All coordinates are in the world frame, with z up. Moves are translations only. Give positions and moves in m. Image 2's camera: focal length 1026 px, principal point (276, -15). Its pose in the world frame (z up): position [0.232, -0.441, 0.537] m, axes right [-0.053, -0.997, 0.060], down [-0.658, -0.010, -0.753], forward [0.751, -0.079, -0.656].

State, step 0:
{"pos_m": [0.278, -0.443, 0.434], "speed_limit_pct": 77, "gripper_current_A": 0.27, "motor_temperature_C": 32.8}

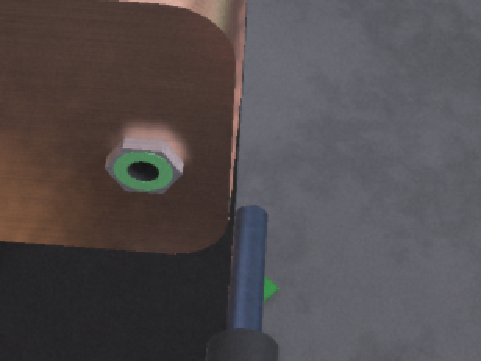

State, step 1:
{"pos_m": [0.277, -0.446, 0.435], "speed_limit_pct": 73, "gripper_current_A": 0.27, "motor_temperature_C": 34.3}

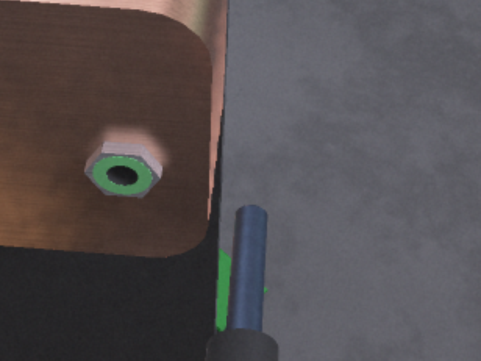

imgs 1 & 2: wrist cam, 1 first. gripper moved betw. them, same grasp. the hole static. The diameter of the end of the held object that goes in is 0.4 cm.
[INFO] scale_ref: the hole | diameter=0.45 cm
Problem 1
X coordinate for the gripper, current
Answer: 0.277 m
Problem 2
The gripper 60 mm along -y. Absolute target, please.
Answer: [0.277, -0.506, 0.435]
